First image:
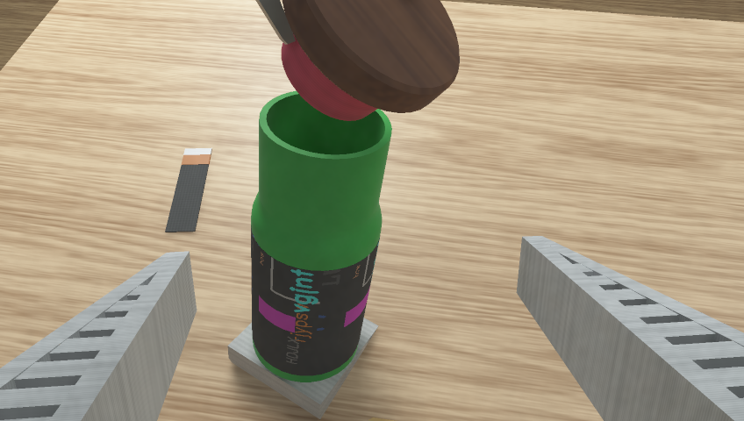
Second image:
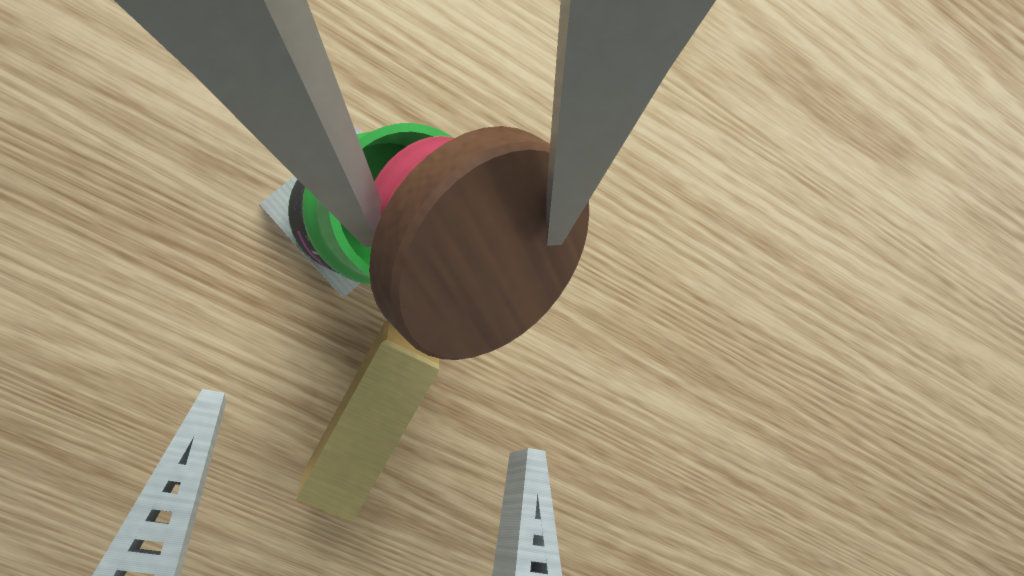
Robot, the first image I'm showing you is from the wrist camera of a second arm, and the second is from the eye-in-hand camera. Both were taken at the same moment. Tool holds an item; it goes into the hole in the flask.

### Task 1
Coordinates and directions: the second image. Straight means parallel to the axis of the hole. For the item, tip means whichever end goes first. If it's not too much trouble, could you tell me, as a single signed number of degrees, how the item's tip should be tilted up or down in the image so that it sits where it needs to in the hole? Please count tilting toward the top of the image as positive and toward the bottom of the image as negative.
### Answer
-26°

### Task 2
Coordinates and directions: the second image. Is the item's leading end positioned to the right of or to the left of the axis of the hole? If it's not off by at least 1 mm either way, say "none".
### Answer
none

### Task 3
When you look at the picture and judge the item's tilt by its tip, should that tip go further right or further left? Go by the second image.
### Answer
The tip should go further right.

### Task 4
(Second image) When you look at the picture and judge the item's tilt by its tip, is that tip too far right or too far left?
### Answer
The tip is too far left.

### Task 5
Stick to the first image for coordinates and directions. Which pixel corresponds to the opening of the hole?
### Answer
(326, 120)

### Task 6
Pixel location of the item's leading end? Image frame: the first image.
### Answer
(331, 73)

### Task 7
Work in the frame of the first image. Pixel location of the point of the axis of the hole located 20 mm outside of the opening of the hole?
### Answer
(333, 46)

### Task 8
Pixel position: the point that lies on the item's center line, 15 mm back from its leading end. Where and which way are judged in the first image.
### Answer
(366, 33)

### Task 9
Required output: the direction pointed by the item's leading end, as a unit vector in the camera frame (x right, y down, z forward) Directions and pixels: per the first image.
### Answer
[-0.57, 0.40, 0.72]

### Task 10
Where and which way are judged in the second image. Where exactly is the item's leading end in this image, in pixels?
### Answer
(428, 202)

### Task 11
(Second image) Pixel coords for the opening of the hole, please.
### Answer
(412, 206)

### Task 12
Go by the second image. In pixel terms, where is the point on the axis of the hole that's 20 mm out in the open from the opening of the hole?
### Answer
(437, 203)

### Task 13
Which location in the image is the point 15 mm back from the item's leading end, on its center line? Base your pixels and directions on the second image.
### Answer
(473, 238)

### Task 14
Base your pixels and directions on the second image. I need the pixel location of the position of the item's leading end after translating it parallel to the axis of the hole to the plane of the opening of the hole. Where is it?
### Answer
(412, 204)

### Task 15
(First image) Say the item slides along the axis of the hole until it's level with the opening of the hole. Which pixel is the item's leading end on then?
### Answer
(326, 120)
